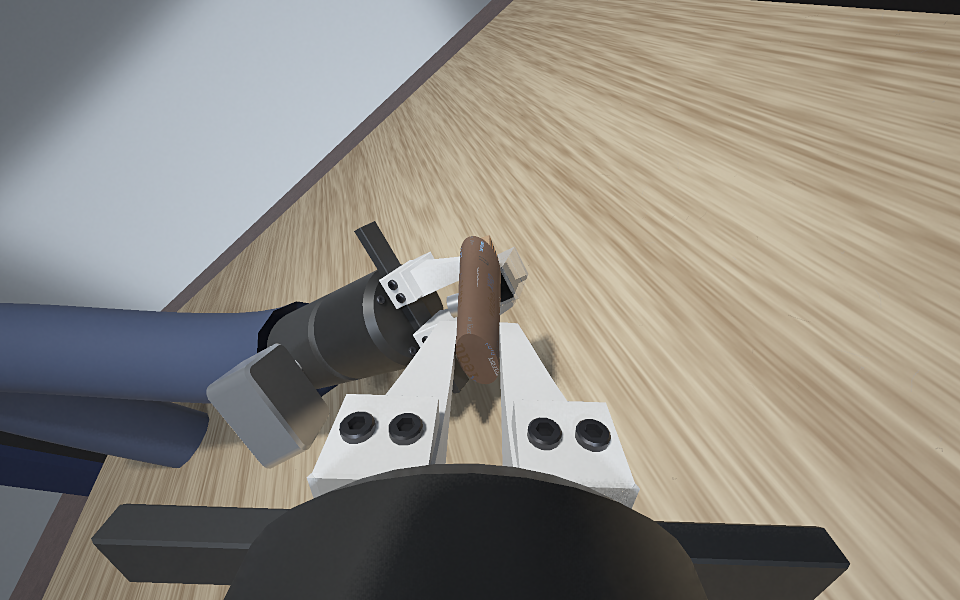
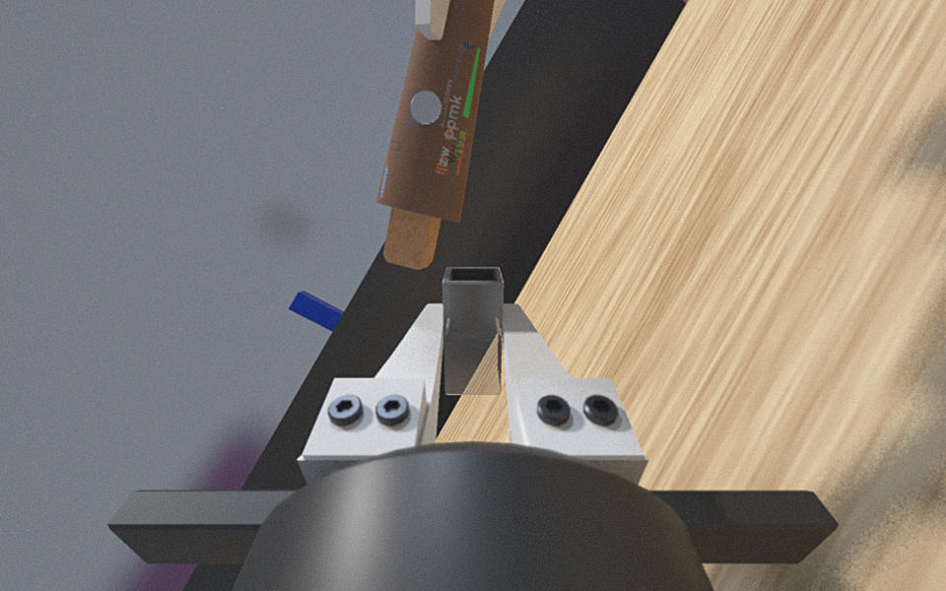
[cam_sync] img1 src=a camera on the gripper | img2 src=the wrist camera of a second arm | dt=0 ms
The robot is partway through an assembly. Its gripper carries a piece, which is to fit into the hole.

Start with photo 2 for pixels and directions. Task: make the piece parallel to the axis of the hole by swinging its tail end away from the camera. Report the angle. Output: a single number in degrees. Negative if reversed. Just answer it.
-6
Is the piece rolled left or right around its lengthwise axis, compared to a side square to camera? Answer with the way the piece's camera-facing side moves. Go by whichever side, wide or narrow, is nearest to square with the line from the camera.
left
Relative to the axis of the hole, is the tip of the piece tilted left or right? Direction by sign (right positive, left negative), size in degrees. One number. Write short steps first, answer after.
Tip at (407, 264)
50 mm back along its center line: (442, 89)
If it were straight, that would be at (396, 77)
The difference has a component of 44.4 px right
At about 3.76 px/mm, that's 44.4 / 3.76 = 11.8 mm
Its tail end leans asin(11.8 / 50) = 14° that way, so its tip points left
=> -14
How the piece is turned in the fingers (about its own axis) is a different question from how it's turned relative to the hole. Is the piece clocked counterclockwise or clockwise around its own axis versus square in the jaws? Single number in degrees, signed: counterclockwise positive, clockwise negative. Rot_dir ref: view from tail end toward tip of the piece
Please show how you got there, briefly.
Across its tip, its midline runs from (392, 260) to (422, 268)
Square in the fingers, that would run from (395, 260) to (419, 268)
So it's rolled about 22° counterclockwise
=> 22
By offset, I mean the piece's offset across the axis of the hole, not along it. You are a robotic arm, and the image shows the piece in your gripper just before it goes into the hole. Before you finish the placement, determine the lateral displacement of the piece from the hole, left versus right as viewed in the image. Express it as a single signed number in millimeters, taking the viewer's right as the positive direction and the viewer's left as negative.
-19.4 mm
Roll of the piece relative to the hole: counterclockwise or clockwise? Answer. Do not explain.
clockwise
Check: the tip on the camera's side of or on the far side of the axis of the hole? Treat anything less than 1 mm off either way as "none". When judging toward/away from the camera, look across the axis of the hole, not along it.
far side
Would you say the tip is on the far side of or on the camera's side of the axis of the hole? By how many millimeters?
6.0 mm to the far side
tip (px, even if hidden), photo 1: (481, 249)
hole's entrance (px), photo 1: (494, 290)
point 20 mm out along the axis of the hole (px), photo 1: (484, 307)
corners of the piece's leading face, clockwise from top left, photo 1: (467, 243), (488, 236), (495, 255), (474, 262)
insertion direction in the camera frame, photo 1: [0.24, -0.38, 0.89]
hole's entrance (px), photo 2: (473, 274)
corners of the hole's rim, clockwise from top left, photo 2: (452, 268), (493, 268), (496, 280), (449, 280)
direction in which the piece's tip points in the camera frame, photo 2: [-0.23, 0.95, 0.20]
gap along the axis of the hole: 1.9 mm
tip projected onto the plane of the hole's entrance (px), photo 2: (407, 270)
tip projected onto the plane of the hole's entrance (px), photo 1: (482, 248)
